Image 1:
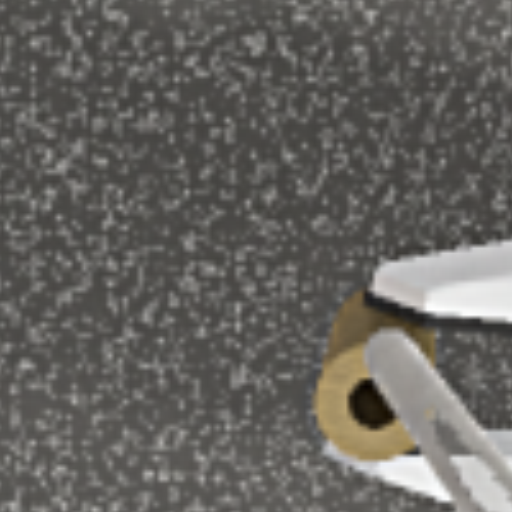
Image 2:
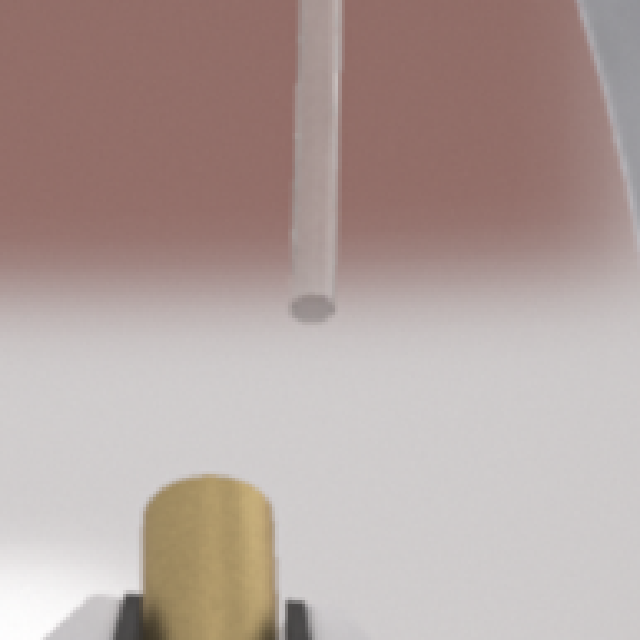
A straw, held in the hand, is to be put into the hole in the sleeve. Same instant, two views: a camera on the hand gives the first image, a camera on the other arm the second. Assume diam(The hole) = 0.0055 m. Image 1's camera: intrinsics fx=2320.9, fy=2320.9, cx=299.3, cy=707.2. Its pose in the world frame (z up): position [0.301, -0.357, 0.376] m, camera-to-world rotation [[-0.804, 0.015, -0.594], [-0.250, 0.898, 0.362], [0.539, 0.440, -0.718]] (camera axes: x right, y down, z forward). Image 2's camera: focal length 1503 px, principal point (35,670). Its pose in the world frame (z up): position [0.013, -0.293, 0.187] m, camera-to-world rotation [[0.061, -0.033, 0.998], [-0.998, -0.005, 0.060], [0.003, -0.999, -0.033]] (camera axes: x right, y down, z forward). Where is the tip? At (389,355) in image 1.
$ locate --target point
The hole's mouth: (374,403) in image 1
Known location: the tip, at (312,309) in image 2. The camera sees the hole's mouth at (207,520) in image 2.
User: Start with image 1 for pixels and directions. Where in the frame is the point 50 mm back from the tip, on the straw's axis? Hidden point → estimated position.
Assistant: (486,490)

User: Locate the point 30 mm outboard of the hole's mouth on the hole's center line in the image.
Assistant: (363,476)

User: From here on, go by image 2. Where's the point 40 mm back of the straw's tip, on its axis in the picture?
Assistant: (319,42)

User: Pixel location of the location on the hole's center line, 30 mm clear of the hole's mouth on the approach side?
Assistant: (205,304)

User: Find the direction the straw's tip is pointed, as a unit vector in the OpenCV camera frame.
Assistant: [-0.10, 0.89, -0.45]

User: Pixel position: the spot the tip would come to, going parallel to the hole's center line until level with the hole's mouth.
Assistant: (328,526)

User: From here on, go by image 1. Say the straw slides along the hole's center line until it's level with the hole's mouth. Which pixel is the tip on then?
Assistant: (397,296)

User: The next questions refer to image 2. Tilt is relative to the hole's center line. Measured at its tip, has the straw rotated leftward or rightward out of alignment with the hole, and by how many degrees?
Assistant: Leftward, 4°

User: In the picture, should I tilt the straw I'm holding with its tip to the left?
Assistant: No

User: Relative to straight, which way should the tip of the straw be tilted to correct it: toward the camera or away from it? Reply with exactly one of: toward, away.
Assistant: toward

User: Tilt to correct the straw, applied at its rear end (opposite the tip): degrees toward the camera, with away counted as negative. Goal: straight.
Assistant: -8°

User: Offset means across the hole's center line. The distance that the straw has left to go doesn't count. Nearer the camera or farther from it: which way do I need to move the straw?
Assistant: Nearer the camera.

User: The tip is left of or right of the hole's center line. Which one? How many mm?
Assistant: right, 11 mm

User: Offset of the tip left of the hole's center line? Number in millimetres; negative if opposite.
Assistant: -11

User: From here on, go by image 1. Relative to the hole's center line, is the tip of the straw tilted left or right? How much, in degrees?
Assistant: left, 9°
